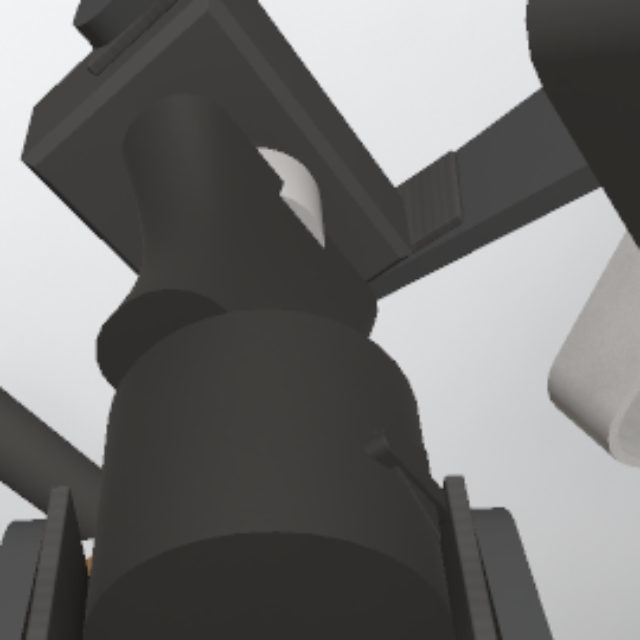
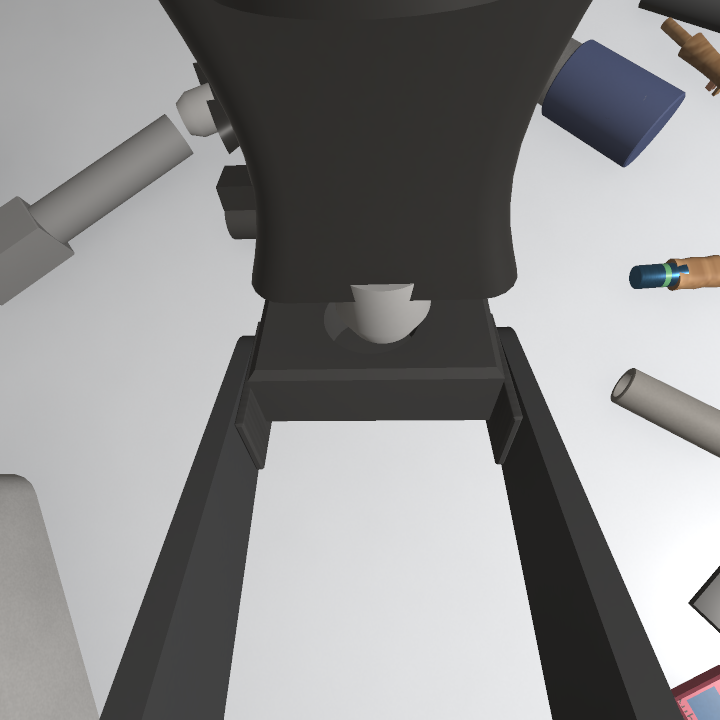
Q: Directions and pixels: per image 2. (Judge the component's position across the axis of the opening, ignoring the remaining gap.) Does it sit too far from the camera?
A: No.

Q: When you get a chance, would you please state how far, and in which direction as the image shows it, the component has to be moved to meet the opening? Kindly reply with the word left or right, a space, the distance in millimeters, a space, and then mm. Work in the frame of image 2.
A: left 2 mm
